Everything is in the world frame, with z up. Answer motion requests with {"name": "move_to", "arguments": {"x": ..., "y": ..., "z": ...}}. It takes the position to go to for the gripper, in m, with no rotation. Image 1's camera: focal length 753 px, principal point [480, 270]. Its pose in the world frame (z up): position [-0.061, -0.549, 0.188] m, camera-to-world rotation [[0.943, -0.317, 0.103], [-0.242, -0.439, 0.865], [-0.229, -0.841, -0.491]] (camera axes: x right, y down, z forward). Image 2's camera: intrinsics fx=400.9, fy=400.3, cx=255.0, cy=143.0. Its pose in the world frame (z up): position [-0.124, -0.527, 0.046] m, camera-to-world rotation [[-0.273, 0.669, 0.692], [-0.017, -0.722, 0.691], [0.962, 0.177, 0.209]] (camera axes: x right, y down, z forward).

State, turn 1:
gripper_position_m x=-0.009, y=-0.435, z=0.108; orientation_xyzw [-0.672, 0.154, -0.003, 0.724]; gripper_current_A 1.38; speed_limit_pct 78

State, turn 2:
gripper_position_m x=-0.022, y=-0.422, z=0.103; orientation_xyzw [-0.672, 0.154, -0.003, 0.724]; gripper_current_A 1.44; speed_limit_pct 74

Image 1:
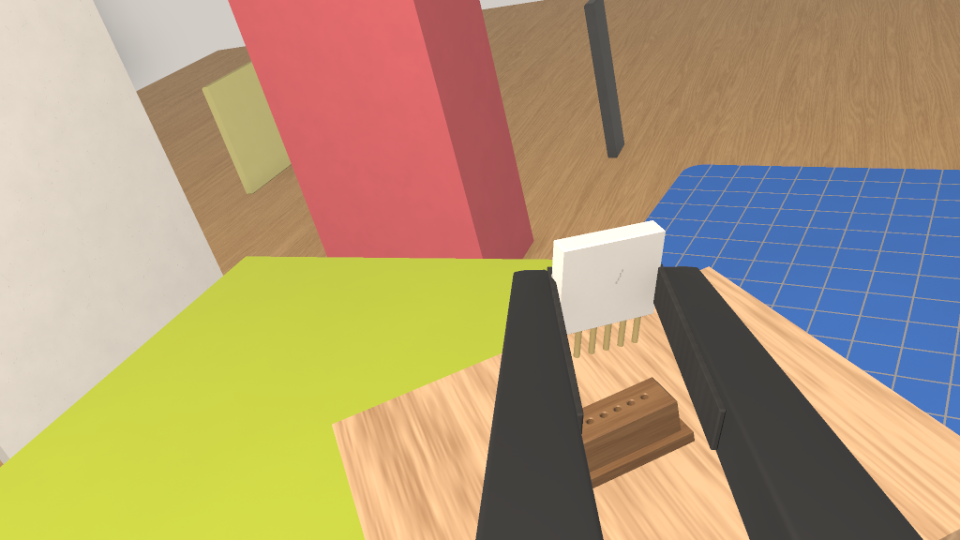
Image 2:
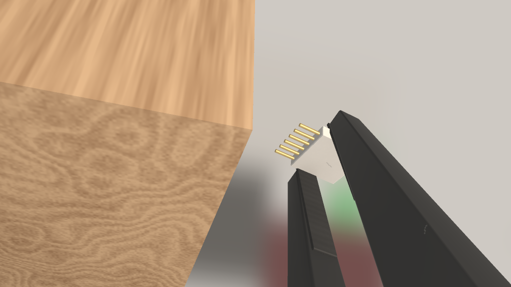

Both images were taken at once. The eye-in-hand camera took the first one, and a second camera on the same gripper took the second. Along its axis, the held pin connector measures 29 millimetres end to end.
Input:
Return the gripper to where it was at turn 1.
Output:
{"name": "move_to", "arguments": {"x": -0.009, "y": -0.435, "z": 0.108}}

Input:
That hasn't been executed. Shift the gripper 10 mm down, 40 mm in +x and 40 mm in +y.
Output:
{"name": "move_to", "arguments": {"x": 0.018, "y": -0.382, "z": 0.093}}
